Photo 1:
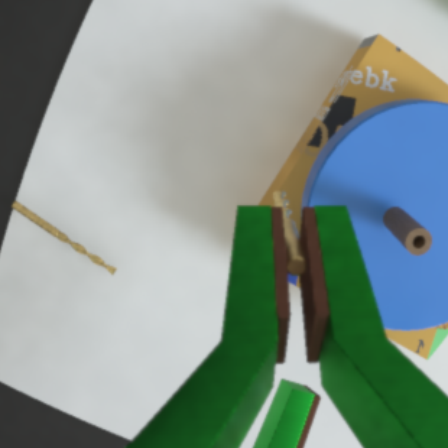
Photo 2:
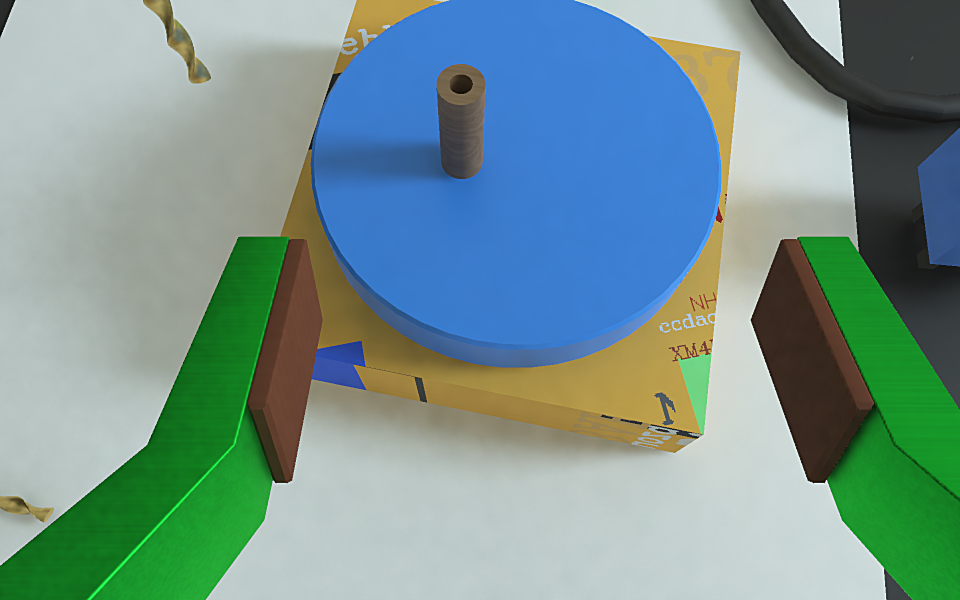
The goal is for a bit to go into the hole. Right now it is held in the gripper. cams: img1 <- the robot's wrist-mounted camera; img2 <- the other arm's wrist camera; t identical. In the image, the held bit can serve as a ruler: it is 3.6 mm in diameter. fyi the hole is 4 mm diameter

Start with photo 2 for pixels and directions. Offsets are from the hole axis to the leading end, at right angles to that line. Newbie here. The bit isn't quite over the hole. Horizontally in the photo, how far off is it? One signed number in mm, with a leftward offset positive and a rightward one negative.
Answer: +41.9 mm

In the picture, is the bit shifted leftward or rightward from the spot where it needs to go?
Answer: It's shifted leftward.

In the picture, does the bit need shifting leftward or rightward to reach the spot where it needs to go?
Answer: It needs shifting rightward.
